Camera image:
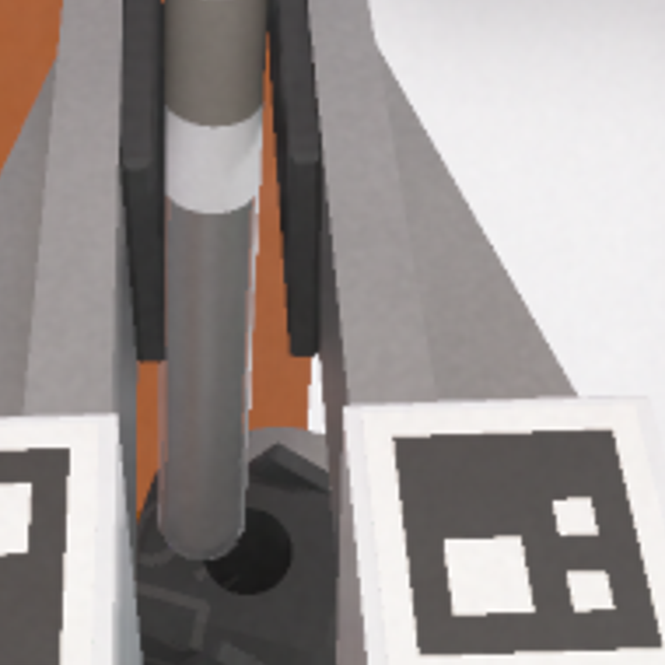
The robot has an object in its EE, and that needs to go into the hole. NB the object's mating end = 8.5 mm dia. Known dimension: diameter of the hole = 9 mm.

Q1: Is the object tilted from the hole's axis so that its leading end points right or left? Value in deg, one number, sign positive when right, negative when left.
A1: -3

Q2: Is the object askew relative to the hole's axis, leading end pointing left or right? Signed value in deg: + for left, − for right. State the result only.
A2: 3

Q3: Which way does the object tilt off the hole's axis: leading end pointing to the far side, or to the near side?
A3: Near side

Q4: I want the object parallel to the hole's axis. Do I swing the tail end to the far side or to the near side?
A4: Near side

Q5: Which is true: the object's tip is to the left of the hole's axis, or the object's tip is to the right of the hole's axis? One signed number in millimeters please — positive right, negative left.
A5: -4.5

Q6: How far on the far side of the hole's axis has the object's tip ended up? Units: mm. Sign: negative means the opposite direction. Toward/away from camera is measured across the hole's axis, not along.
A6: 0.5

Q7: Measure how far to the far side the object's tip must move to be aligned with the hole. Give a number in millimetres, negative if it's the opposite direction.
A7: -0.5
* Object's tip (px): (201, 527)
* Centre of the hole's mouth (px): (247, 550)
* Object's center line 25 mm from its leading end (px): (206, 340)
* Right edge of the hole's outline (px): (292, 548)
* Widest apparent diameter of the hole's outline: 90 px
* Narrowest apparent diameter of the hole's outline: 87 px
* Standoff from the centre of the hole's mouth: 4.0 mm
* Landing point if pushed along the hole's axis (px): (202, 548)
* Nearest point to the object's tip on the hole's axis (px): (246, 529)
